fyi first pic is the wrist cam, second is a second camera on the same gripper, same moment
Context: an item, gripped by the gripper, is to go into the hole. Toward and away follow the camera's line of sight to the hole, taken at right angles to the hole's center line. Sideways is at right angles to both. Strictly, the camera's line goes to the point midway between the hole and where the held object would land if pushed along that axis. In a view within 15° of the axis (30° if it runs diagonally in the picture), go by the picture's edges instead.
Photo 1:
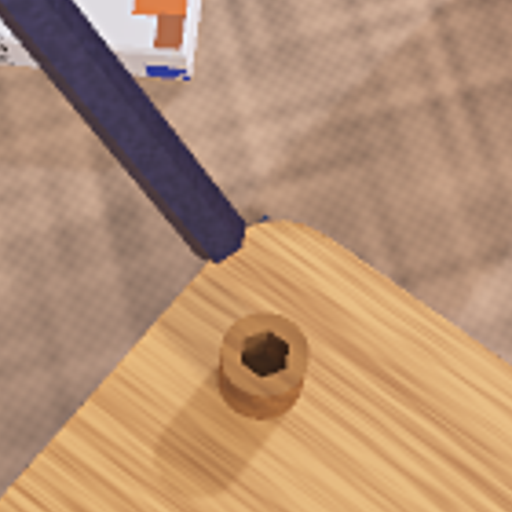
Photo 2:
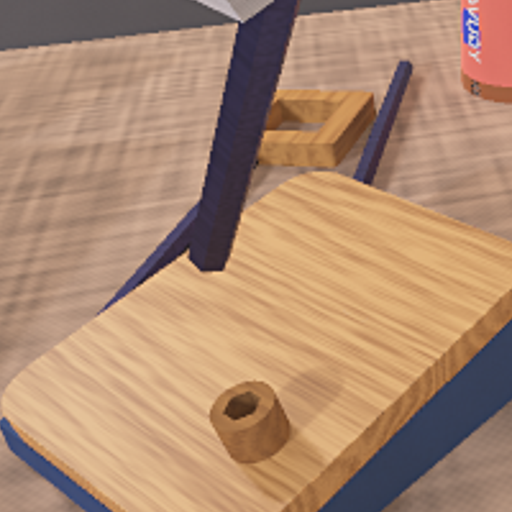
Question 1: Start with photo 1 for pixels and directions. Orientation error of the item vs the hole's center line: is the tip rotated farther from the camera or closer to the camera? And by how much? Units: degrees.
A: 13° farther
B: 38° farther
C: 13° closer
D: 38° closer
C
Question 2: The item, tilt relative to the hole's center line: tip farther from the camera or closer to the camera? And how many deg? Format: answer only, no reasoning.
closer, 13°
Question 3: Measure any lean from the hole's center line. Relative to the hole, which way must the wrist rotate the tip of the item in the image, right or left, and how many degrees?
Left, 33 degrees
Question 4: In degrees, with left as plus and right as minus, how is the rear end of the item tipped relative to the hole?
+33°
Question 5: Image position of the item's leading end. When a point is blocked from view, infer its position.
(224, 242)
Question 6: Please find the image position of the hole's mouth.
(265, 353)
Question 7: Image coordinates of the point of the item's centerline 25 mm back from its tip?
(67, 48)
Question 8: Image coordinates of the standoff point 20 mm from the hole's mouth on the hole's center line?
(279, 273)
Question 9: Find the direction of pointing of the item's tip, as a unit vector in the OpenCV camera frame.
[0.42, 0.64, 0.64]
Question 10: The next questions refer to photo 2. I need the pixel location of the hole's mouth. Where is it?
(242, 405)
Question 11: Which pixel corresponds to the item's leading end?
(209, 257)
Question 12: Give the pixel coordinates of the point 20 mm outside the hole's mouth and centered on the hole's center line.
(188, 306)
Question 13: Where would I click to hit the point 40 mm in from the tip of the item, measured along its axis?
(259, 52)
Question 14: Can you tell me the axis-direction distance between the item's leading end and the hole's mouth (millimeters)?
27.2 mm
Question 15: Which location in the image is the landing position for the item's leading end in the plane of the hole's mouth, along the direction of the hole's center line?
(279, 398)
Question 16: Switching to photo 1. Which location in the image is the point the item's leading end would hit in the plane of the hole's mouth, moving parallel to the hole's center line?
(213, 357)
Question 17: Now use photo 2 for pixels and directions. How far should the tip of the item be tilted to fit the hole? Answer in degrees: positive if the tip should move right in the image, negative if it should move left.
+18°
